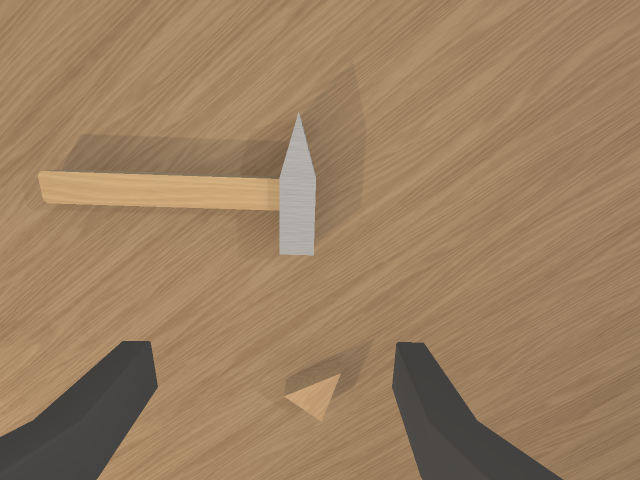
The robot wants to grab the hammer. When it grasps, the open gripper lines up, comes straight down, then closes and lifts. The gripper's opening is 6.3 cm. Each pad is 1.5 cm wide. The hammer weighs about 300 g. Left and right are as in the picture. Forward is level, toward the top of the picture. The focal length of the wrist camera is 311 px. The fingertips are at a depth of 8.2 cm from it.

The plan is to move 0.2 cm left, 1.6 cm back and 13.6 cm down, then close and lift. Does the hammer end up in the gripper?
Yes
